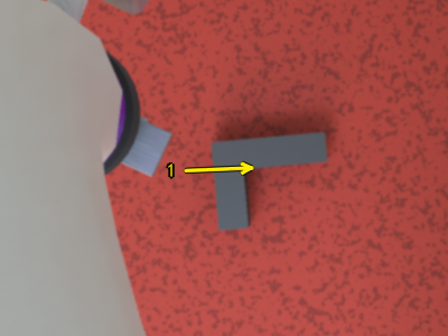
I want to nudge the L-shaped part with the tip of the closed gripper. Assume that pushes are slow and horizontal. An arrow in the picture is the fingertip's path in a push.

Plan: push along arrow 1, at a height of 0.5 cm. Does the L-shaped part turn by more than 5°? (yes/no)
no
